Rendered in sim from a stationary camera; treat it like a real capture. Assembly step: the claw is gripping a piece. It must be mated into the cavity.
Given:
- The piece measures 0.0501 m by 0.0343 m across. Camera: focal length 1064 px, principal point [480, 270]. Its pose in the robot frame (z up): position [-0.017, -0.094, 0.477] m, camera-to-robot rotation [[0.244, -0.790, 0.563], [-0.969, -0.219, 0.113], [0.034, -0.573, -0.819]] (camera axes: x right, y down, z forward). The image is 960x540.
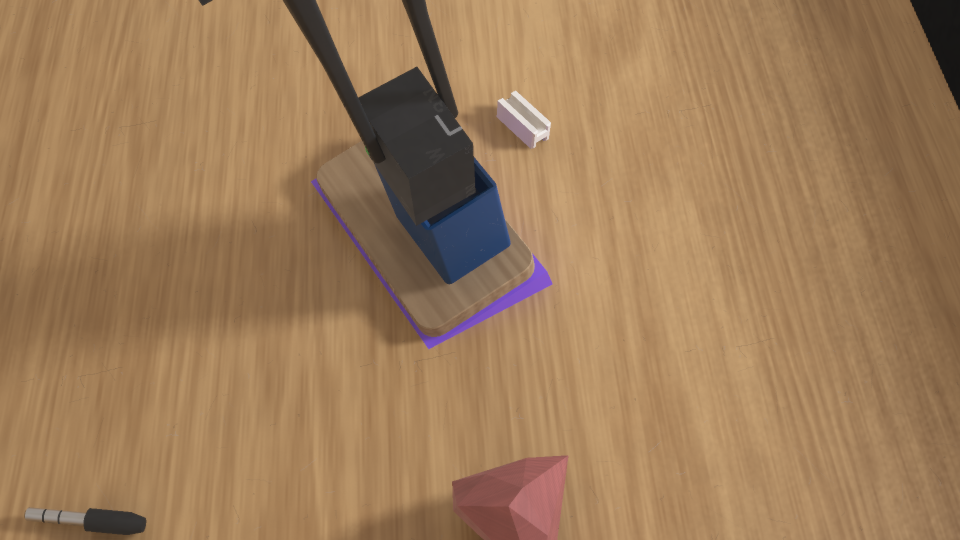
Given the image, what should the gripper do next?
Tilt the piece's rear end 6 deg left and 6 deg away from the camera, pivoting on its leading end. Move the piece 6 mm right and 3 mm away from the camera. Then guide it straight in.

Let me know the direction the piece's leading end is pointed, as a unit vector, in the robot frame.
[0.20, 0.00, -0.98]

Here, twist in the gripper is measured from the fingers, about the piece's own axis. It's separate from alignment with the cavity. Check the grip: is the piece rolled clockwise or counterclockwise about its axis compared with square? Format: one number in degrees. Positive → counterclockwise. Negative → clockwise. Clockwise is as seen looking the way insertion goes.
0

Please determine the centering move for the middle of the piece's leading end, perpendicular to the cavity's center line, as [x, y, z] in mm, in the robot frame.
[5.4, -3.9, 1.4]

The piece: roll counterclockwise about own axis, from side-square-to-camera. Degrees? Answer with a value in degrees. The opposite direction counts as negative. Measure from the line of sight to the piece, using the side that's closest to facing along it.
24

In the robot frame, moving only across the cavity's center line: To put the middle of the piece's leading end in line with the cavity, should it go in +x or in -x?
+x

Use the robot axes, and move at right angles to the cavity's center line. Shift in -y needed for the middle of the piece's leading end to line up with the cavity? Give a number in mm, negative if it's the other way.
4

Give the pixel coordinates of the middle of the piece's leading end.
[420, 172]

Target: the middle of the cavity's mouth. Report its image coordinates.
[432, 170]

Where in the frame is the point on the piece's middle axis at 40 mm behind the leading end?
[414, 130]

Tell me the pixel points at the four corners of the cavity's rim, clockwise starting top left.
[379, 156], [435, 121], [488, 185], [429, 223]

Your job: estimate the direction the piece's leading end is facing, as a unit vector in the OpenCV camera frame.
[0.02, 0.40, 0.91]

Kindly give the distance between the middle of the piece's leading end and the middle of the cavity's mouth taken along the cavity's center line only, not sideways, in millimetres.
6 mm

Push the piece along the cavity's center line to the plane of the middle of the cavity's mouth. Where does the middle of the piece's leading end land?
[422, 178]

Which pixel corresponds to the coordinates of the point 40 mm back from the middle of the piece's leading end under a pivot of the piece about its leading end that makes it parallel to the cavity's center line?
[403, 125]
